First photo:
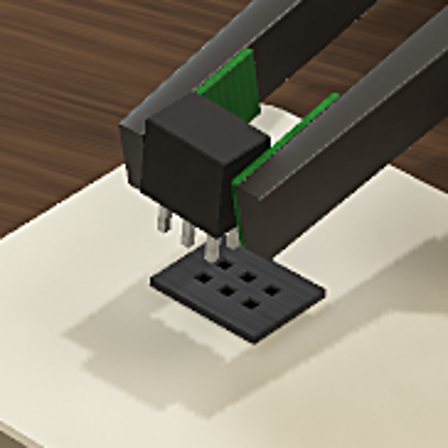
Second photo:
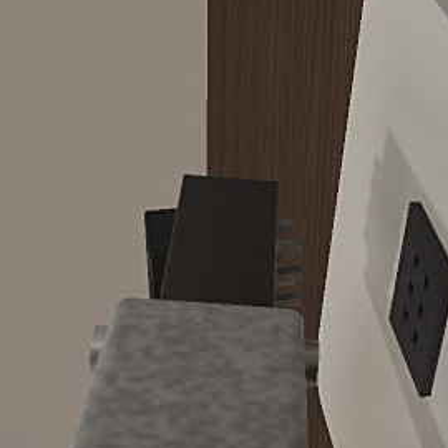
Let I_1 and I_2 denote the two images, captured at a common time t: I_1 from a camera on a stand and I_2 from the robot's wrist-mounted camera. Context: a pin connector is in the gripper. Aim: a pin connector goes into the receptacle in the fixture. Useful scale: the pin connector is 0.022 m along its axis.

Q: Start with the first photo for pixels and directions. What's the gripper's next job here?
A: Tilt the pin connector's rear end 3° left and 2° farther from the camera, pivoting on its tip. Shift the pin connector 0.007 m right and 0.009 m farther from the camera. Then guide it straight in.
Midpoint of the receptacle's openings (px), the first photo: (237, 283)
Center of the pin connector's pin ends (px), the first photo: (198, 237)
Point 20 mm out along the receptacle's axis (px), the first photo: (241, 184)
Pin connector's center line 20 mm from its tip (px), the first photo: (207, 138)
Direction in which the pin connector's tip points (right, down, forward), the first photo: [-0.03, 0.80, 0.59]
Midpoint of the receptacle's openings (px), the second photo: (414, 299)
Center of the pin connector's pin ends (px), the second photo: (297, 262)
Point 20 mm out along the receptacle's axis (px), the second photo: (280, 306)
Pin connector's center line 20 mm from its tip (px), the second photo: (165, 275)
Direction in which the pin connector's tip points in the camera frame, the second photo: [0.98, -0.08, 0.20]
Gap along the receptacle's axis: 0.015 m
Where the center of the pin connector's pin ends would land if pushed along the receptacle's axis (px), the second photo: (394, 258)
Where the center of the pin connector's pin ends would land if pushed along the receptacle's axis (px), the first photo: (196, 314)

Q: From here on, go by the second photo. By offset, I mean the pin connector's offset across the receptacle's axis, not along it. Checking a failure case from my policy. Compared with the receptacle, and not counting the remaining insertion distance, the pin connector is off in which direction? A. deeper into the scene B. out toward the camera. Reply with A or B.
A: A

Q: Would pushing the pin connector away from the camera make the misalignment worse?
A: Yes
